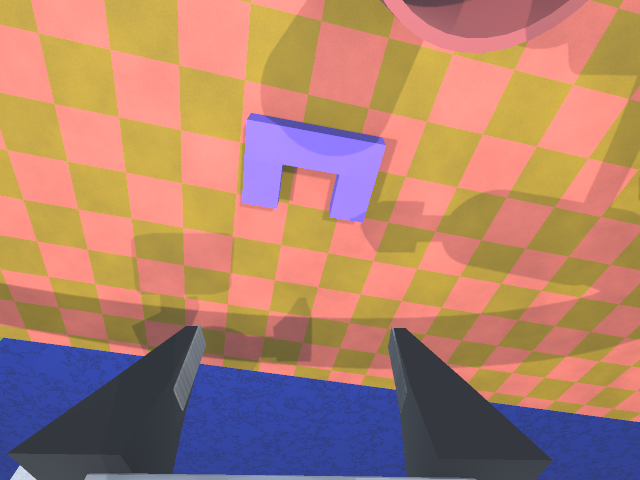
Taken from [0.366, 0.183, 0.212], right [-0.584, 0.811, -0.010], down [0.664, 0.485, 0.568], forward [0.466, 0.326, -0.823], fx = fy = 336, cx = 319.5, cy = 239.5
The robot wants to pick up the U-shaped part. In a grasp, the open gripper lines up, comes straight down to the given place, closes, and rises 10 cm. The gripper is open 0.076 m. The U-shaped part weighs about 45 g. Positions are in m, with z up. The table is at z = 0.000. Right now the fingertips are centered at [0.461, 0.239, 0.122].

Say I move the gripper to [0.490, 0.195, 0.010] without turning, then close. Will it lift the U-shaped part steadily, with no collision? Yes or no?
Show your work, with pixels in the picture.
Open fingertips: [173, 199] and [285, 200]
Their height above the table: 0.010 m
Way in: clear.
The fingers overlap it by 0.005 m from their tips.
They meet a corner or a slope.
That's too steep for friction to hold.
Answer: No

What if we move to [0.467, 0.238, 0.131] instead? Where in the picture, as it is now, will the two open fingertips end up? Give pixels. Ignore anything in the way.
[187, 358] and [380, 360]

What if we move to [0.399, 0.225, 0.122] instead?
[244, 209] and [491, 211]

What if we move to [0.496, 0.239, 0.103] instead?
[185, 341] and [336, 343]

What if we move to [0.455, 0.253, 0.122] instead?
[240, 340] and [424, 341]
